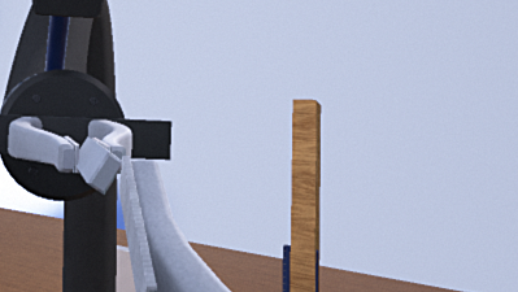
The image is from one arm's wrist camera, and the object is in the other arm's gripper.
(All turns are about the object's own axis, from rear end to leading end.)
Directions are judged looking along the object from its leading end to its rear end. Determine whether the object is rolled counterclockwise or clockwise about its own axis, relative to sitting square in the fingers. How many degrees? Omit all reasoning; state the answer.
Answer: clockwise, 32 degrees
